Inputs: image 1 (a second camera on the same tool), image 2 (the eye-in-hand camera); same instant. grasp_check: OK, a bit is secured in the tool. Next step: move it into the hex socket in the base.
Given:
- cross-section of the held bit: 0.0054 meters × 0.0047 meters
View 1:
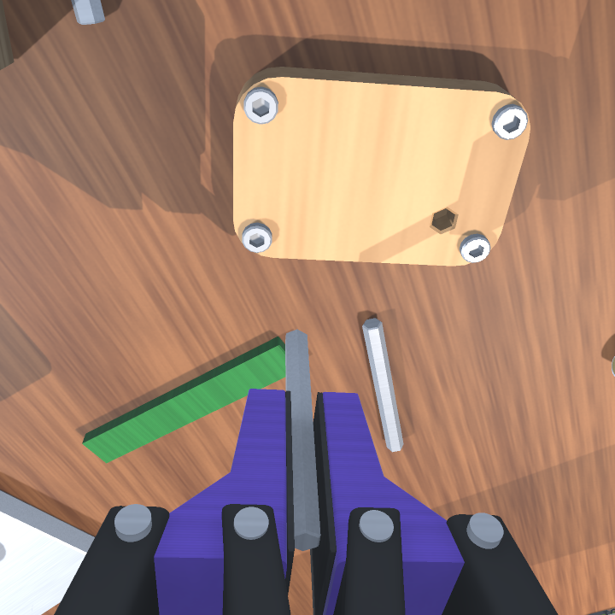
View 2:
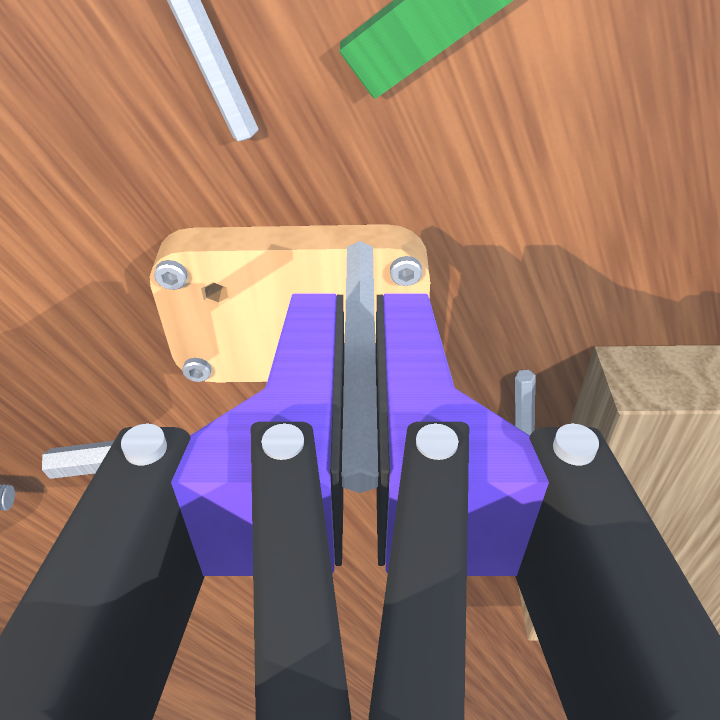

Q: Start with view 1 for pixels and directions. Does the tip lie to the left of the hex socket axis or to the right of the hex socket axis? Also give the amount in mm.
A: Left, 38.3 mm

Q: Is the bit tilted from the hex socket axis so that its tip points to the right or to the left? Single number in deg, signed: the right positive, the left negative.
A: 0

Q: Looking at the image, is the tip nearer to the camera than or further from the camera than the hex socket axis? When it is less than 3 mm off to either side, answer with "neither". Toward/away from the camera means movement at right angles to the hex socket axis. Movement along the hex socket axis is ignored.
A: Further

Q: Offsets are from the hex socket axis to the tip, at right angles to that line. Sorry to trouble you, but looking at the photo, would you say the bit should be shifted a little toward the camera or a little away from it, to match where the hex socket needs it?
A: toward

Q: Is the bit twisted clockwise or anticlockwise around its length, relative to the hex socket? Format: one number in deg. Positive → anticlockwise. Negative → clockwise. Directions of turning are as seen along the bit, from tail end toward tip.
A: -1
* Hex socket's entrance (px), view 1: x=443, y=220
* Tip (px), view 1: x=296, y=337
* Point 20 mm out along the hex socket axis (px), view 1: x=467, y=265
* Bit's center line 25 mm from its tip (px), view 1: x=299, y=420
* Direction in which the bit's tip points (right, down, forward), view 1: [-0.04, -0.57, 0.82]
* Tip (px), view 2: x=359, y=252
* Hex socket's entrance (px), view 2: x=215, y=294
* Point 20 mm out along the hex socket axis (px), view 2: x=201, y=357
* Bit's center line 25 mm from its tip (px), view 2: x=359, y=347
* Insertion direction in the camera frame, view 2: [0.00, -0.71, 0.71]
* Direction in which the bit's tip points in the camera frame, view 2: [0.00, -0.71, 0.71]
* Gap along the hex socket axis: 16.2 mm
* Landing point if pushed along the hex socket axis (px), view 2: x=359, y=203
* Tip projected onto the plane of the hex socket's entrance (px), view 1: x=294, y=297

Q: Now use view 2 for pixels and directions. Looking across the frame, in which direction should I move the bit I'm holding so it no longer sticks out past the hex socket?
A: To the left.

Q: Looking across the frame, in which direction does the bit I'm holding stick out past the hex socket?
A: To the right.
